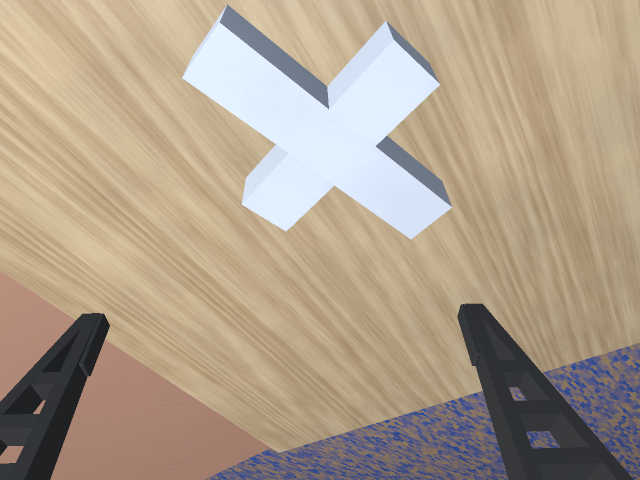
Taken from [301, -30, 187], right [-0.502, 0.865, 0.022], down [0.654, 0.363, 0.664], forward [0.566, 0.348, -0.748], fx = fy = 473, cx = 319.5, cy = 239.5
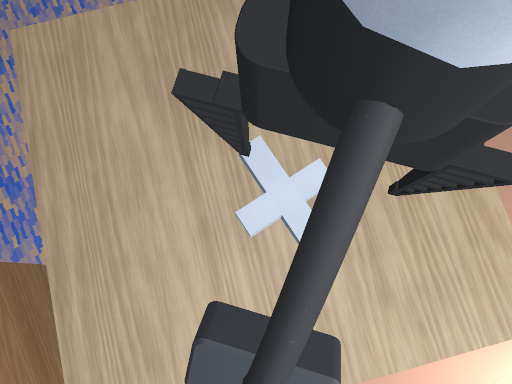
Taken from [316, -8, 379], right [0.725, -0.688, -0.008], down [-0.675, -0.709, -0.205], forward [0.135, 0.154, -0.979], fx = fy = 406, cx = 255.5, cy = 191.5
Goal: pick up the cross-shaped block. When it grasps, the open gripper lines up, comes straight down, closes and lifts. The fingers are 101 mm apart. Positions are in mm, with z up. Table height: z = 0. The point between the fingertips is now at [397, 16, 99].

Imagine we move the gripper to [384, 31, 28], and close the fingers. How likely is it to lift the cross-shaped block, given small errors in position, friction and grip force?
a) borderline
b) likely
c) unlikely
c

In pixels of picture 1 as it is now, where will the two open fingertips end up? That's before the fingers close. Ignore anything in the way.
[210, 168] and [465, 162]

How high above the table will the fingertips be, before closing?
28 mm

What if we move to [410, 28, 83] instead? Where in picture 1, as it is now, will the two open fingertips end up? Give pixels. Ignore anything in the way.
[150, 313] and [448, 305]
